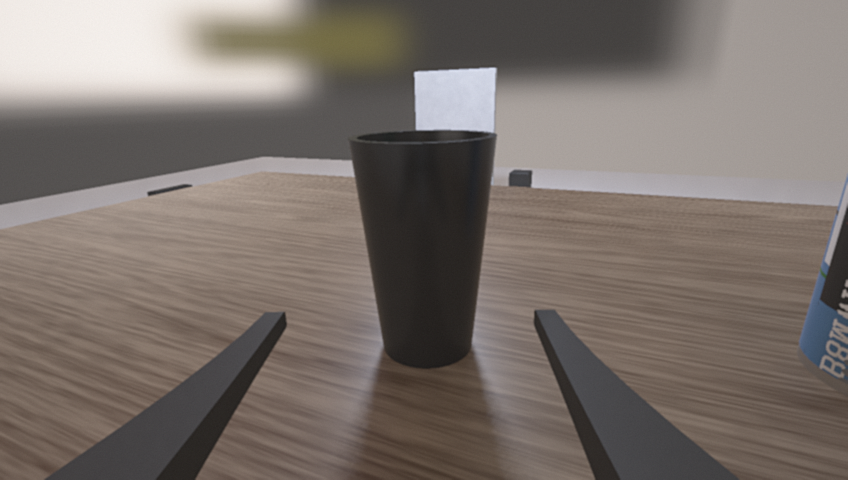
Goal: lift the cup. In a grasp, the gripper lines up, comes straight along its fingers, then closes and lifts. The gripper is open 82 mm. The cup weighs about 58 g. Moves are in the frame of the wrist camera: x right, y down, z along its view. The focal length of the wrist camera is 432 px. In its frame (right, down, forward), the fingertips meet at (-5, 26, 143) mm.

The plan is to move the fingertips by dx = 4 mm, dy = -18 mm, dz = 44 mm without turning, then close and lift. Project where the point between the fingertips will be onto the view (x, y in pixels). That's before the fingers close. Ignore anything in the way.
(420, 257)

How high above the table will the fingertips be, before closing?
53 mm

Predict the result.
It slips out as the fingers close.
